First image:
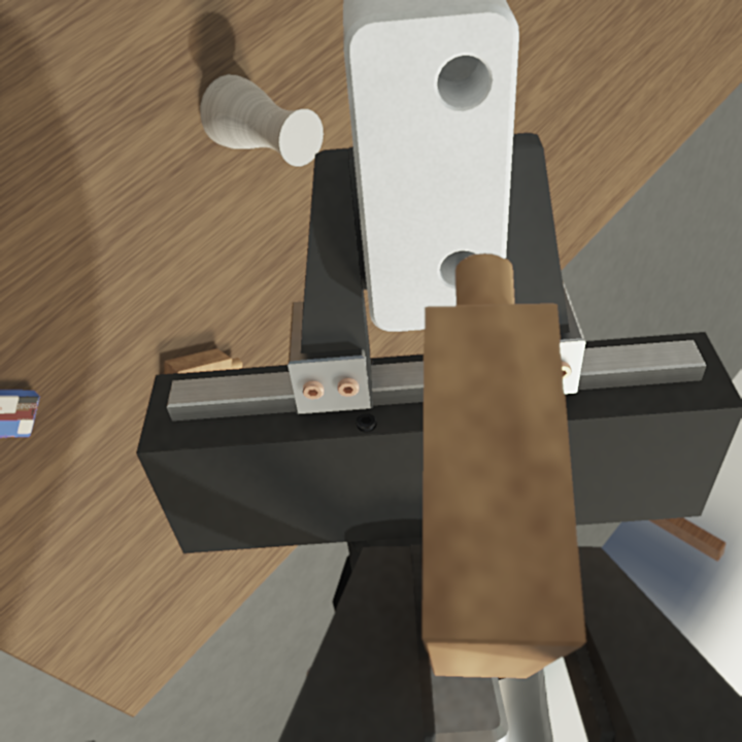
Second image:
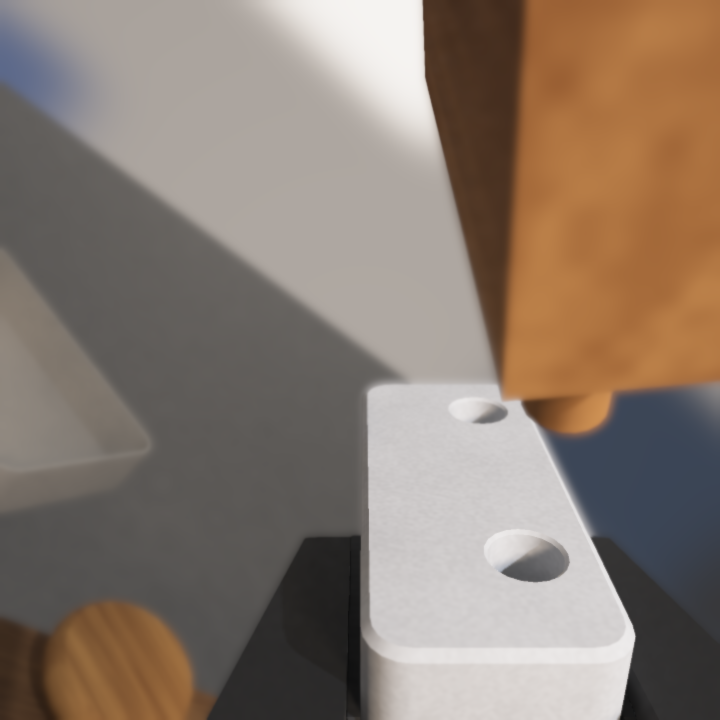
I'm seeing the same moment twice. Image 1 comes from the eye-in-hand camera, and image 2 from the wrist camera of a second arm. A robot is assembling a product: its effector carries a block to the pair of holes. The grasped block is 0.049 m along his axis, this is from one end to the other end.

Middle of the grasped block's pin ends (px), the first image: (478, 331)
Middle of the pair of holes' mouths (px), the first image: (462, 185)
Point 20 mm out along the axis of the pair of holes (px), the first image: (478, 249)
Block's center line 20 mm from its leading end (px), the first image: (482, 452)
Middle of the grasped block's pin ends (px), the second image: (523, 282)
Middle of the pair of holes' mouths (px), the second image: (498, 469)
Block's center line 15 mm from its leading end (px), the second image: (533, 153)
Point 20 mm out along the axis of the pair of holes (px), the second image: (509, 330)
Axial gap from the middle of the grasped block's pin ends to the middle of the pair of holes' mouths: 28.8 mm
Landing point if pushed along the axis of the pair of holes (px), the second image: (503, 508)
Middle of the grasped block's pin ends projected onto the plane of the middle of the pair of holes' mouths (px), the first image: (456, 230)
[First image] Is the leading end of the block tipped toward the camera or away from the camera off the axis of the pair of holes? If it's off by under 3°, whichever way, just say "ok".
Toward
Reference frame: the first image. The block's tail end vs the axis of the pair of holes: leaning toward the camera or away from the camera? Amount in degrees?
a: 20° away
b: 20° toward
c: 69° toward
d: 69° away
a
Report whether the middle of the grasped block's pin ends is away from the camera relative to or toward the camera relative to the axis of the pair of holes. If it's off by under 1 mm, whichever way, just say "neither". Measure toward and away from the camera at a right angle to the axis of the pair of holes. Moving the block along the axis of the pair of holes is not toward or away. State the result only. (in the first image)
Away
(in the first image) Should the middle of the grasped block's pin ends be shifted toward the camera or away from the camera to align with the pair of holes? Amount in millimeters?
Toward, 8.8 mm
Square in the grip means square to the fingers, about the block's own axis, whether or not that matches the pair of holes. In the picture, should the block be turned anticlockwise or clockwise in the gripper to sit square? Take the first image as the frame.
clockwise
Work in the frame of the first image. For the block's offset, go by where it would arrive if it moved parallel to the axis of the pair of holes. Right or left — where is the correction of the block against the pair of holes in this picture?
Right
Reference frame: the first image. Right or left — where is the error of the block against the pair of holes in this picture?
Left
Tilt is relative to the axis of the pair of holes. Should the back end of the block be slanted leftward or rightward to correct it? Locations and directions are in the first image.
It should be slanted rightward.
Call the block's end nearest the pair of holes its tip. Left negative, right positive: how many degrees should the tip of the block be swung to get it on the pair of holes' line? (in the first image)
-9°
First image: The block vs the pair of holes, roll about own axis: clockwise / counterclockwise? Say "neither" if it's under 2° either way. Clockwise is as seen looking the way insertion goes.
neither
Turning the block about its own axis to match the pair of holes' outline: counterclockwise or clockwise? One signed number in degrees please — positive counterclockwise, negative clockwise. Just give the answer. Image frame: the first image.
-1
